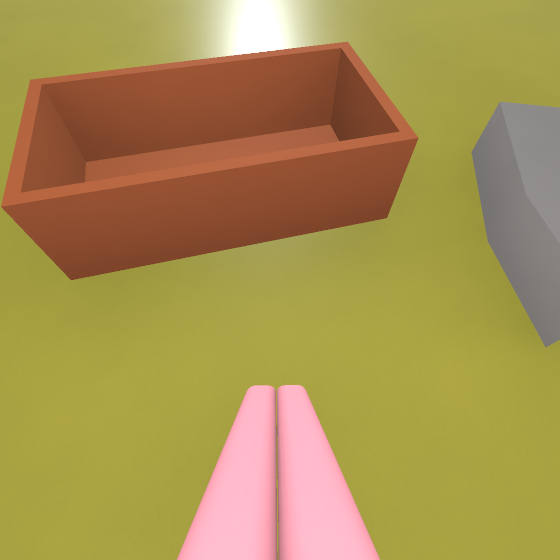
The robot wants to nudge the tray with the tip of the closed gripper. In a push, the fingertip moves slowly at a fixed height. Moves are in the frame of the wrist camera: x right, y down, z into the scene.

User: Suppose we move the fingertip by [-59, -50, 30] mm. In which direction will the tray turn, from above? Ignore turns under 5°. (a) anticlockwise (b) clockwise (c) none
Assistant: b

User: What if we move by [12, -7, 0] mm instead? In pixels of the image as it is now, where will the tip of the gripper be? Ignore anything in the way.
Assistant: [327, 371]
